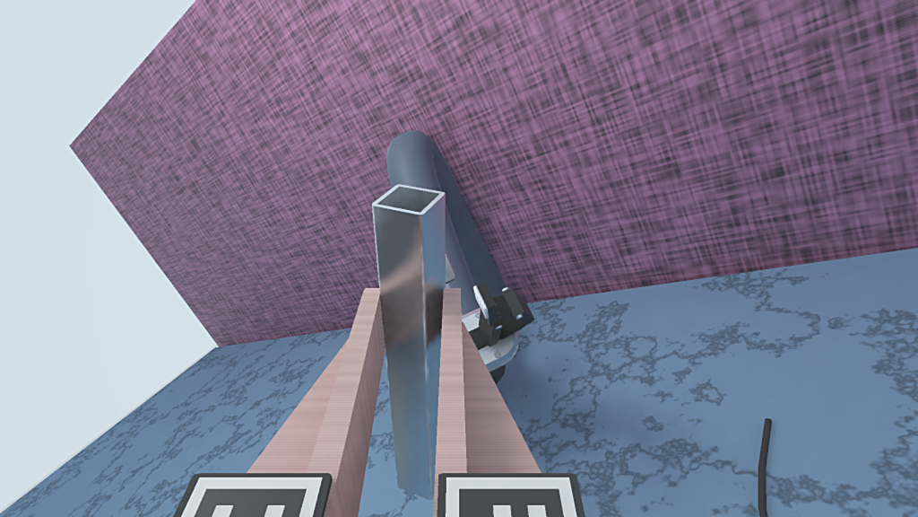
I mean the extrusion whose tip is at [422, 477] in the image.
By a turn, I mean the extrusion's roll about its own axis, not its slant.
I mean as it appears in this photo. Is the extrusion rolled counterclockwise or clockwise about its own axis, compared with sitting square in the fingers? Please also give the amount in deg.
clockwise, 22 degrees
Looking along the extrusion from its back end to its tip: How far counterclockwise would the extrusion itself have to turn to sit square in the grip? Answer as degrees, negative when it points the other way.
22
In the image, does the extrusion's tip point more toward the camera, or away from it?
away
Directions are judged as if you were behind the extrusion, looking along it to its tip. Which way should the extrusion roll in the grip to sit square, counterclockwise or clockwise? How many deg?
counterclockwise, 22 degrees
